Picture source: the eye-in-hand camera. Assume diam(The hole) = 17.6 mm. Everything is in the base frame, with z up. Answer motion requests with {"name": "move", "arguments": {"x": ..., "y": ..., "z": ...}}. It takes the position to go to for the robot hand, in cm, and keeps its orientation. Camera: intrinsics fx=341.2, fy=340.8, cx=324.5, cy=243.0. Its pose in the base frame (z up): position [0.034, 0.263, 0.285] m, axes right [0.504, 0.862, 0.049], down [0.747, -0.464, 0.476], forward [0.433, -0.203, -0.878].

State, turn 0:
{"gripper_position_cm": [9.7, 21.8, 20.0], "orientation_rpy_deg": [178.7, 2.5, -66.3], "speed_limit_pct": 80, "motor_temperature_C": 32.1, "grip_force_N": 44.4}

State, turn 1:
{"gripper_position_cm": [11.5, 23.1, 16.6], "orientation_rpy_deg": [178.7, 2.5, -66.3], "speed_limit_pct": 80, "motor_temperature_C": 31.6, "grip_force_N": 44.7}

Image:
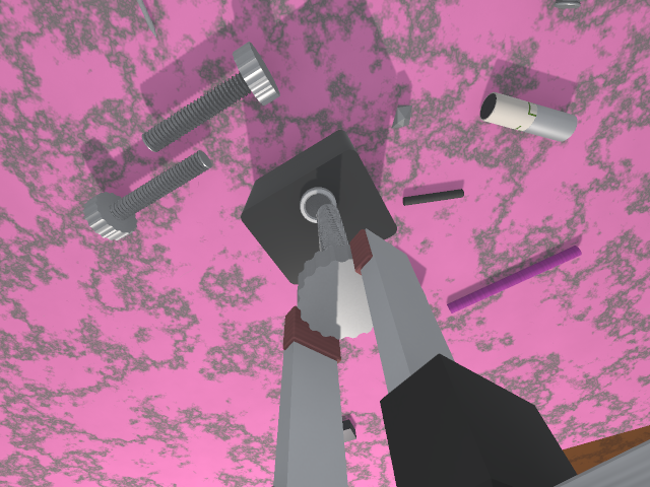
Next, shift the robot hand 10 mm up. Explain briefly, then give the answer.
Now at [11.5, 23.1, 16.6]
Move by [0.0, 0.0, 1.0]
x: 11.5 + 0.0 = 11.5
y: 23.1 + 0.0 = 23.1
z: 16.6 + 1.0 = 17.6
Answer: {"name": "move", "arguments": {"x": 11.5, "y": 23.1, "z": 17.6}}
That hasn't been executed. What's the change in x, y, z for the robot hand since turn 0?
[1.8, 1.3, -3.4]
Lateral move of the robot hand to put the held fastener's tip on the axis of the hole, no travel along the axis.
{"name": "move", "arguments": {"x": 10.7, "y": 22.8, "z": 16.6}}
